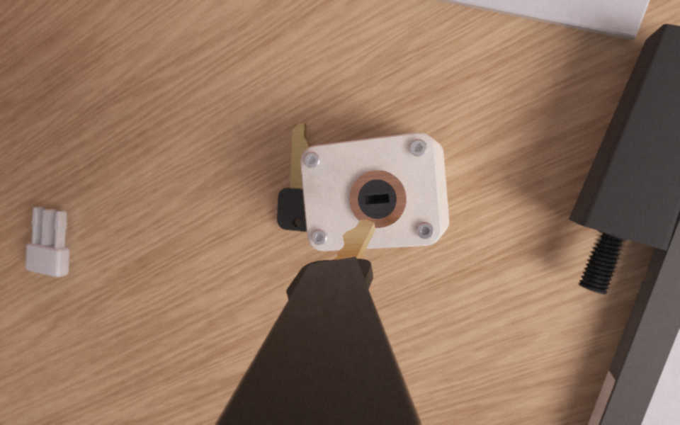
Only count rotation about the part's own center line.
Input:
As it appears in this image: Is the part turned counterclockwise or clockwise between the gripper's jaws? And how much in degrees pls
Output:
0 degrees
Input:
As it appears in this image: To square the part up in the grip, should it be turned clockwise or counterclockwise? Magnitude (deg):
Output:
0 degrees
